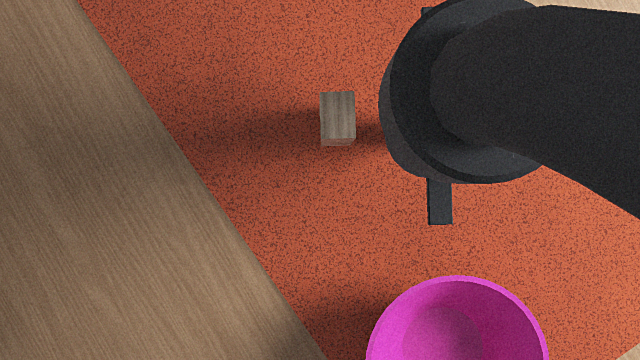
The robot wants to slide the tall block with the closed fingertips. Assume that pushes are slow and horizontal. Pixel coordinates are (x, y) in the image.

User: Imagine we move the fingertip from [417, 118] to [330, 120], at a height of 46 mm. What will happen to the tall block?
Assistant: It starts to tip over.
